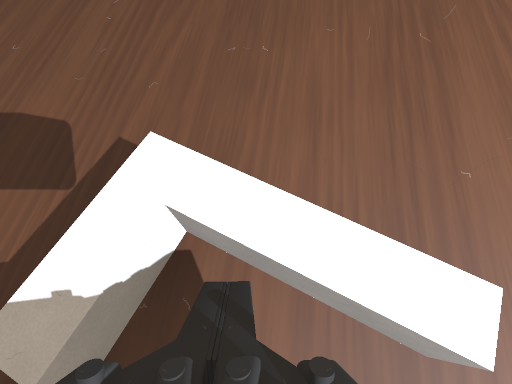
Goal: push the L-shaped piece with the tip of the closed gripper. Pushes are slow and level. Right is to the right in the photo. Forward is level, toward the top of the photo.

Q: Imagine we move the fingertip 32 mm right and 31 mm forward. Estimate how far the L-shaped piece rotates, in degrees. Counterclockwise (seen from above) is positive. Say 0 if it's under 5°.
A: 20

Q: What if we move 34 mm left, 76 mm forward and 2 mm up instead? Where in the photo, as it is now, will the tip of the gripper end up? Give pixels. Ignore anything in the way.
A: [157, 116]
